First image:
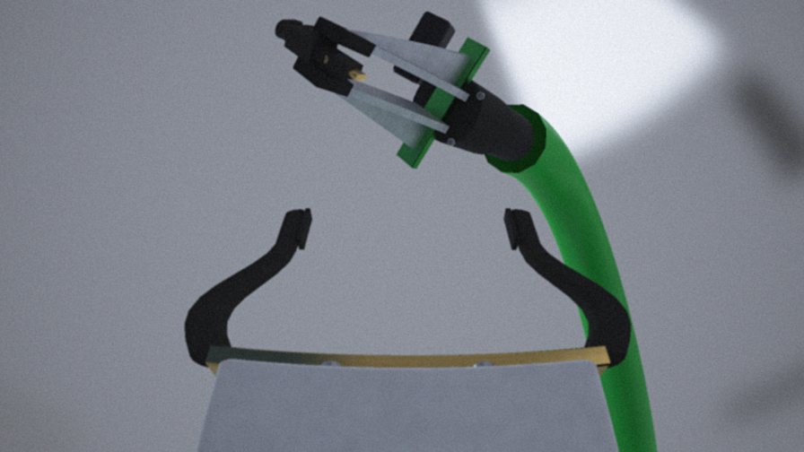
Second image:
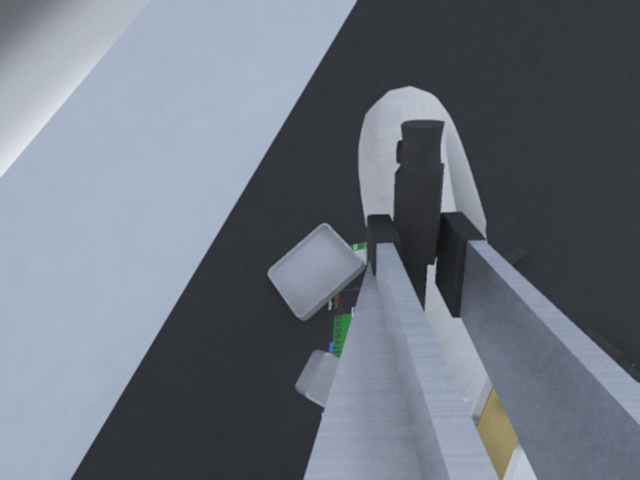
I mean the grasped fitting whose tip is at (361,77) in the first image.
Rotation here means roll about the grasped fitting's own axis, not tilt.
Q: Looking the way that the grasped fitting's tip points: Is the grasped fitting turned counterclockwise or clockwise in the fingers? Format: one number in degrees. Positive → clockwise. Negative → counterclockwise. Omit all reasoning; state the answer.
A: 18
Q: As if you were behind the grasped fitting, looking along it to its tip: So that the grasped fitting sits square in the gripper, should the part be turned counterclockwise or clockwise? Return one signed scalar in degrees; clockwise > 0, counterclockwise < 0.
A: -18
